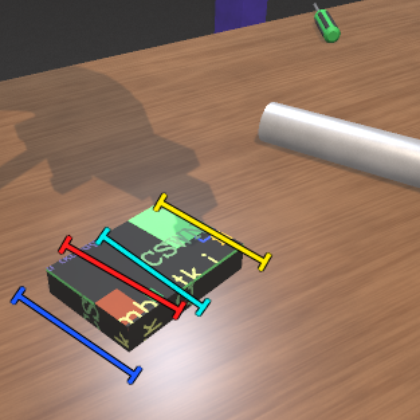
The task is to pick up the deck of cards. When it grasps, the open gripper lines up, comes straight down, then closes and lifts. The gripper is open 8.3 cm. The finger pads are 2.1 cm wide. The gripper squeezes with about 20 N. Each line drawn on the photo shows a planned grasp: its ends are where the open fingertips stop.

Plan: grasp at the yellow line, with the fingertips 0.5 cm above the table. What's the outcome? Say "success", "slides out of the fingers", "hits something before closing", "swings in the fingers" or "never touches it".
slides out of the fingers
